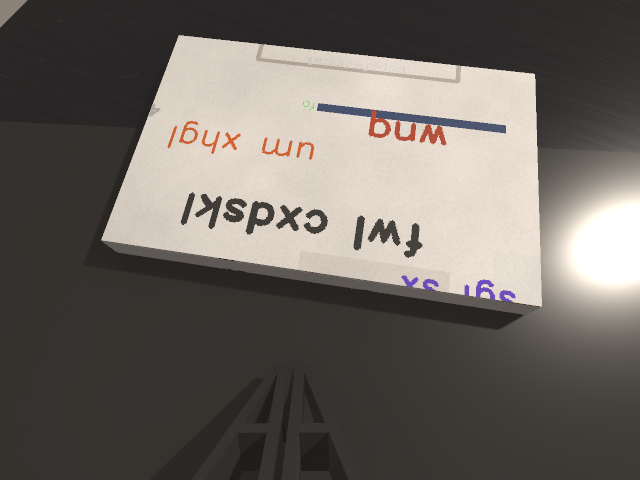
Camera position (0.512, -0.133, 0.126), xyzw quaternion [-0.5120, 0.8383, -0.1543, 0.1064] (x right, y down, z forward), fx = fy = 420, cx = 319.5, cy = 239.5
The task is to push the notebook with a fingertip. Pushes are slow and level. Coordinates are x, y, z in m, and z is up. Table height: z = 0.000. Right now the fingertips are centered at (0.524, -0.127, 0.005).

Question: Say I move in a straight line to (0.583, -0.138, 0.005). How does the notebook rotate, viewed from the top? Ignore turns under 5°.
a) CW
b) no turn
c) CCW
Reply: a

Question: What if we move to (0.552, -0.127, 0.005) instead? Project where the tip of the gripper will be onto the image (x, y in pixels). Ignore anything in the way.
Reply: (251, 285)

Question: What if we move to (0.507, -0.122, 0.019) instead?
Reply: (295, 448)

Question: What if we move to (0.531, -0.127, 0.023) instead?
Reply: (273, 339)
